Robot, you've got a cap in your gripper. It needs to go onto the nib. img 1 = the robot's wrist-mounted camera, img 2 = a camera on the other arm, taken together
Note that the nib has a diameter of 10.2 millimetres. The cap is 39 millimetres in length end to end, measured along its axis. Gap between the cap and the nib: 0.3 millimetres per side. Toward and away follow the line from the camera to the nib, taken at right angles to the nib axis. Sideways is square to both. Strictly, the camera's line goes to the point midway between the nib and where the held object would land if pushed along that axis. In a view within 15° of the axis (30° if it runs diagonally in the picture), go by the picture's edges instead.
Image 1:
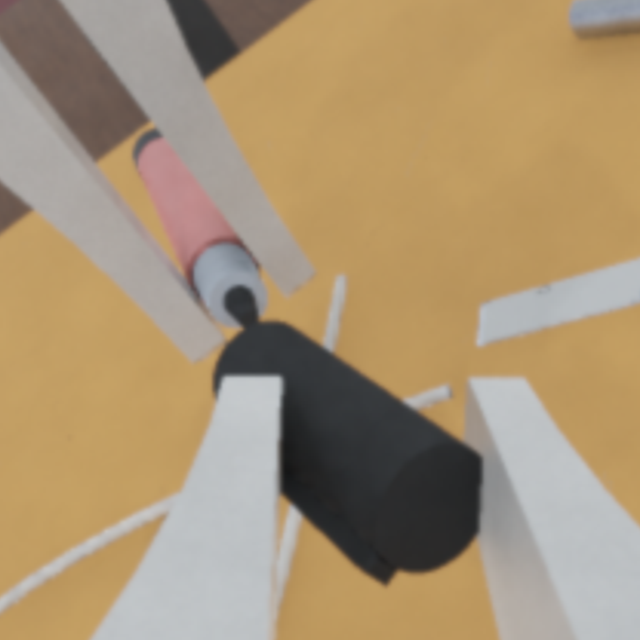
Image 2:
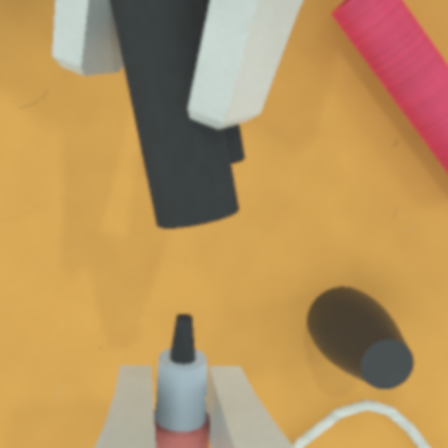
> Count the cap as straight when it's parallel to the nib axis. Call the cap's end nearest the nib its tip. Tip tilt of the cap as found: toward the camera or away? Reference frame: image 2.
As found, the tip is tilted 7.3° toward the camera.
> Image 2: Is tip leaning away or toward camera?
toward
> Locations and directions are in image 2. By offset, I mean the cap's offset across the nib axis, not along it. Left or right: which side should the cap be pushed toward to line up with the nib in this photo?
left
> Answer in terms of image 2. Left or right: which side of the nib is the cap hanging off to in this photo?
right
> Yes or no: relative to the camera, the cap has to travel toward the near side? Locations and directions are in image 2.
No
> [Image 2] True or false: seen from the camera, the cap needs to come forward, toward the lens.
False
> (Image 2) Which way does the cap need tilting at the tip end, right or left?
Left
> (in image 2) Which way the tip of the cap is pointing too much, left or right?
It points too much to the right.
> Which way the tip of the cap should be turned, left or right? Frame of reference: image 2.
It should be turned to the left.
